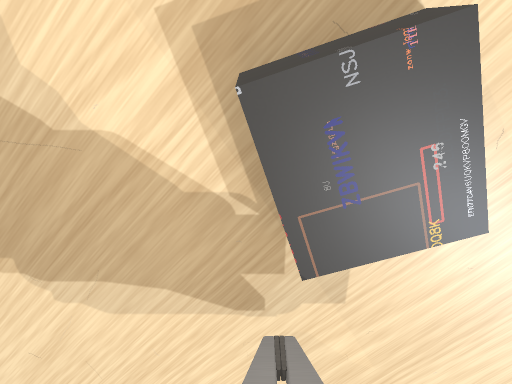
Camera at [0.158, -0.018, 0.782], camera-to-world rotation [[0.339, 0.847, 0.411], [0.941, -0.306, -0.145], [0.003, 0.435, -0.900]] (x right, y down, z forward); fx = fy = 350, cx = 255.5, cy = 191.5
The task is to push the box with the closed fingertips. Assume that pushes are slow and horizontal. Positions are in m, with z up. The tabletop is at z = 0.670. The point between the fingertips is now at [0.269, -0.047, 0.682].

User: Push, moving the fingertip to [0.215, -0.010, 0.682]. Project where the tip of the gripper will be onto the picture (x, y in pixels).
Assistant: [336, 199]

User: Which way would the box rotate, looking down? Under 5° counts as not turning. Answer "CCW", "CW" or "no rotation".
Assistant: CW
